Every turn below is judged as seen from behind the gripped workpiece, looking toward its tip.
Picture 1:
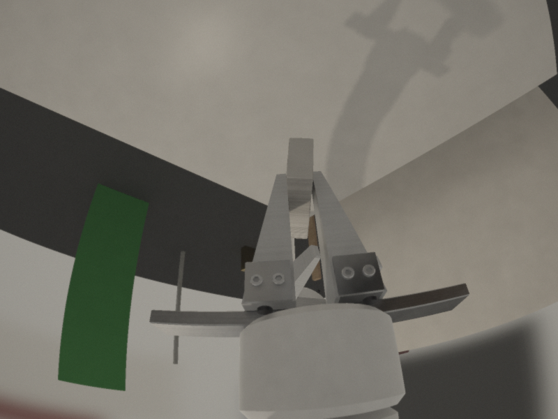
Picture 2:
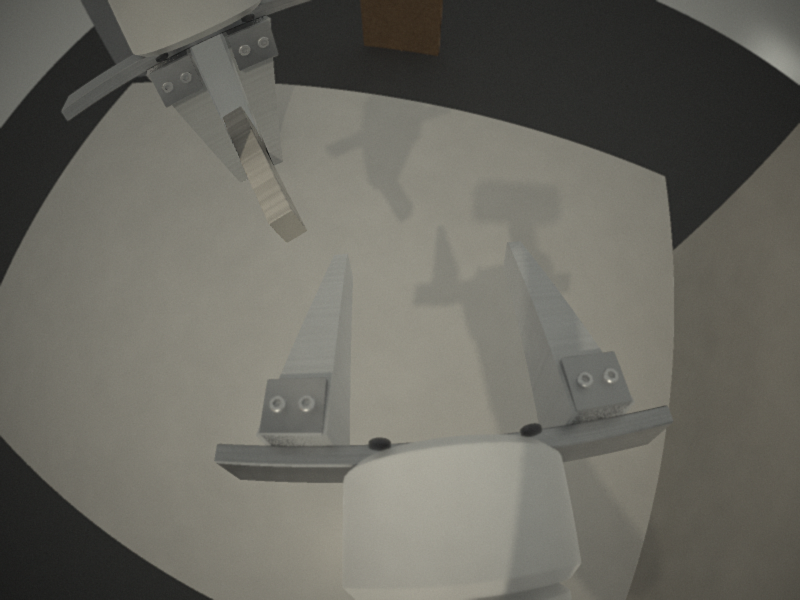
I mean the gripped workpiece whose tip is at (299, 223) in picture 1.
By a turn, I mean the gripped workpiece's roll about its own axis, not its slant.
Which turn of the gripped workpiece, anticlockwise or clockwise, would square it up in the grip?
anticlockwise
